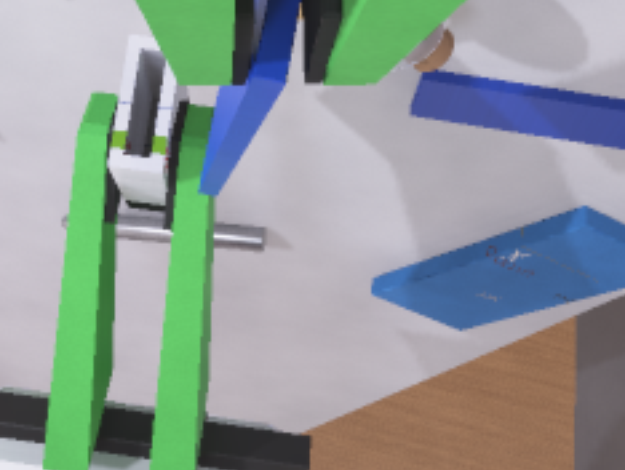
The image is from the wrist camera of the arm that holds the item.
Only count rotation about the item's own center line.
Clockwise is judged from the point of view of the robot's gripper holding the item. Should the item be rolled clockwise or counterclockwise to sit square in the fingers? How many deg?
Counterclockwise, 11°
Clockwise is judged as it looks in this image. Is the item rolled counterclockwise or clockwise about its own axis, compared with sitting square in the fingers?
Clockwise
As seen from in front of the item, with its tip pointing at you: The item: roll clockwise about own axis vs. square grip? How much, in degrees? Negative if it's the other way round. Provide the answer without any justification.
-11
